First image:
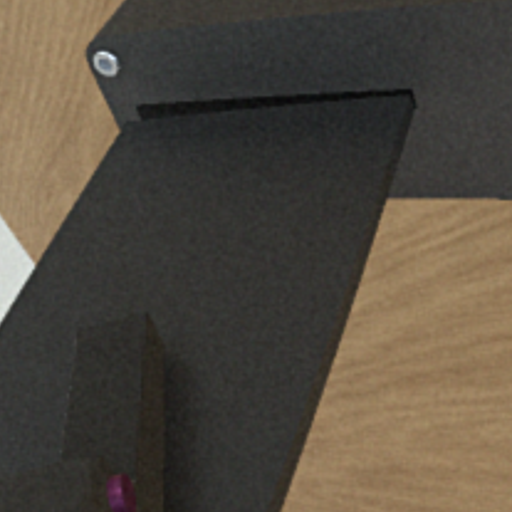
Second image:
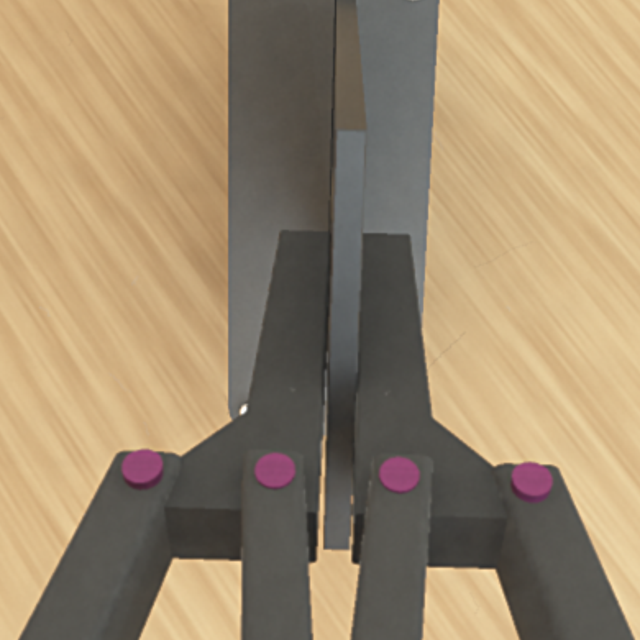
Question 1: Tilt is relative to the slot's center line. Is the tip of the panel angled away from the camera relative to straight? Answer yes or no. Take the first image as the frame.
yes

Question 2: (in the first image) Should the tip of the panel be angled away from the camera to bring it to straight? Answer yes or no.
no

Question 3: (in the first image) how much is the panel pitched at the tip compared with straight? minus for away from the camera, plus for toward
-3.5°

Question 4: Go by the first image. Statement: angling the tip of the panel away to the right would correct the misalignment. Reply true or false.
true

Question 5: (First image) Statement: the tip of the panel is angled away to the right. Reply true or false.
false
